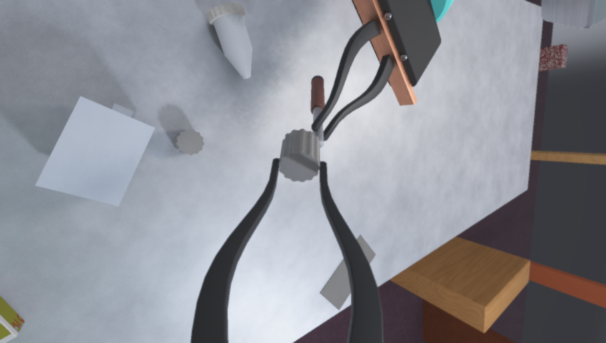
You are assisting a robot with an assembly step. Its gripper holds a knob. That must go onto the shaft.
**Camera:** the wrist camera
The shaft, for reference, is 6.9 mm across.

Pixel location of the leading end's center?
(301, 144)

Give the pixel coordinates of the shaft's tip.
(318, 145)

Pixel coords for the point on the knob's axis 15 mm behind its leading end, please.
(299, 160)

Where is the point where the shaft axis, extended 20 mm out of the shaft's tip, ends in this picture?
(318, 167)

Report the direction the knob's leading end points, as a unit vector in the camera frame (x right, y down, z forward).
[0.05, -0.70, 0.71]

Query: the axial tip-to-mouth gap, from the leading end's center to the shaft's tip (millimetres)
3.4

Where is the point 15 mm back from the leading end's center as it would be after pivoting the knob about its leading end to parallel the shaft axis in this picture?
(299, 160)

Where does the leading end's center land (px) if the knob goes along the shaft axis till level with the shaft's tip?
(301, 140)

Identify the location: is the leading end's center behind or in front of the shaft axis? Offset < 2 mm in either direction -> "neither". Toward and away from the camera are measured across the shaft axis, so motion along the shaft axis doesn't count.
in front

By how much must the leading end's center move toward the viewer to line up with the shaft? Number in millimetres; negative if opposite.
-3.6

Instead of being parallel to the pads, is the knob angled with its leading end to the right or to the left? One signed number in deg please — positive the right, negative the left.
0

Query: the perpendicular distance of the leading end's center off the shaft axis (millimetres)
11.1
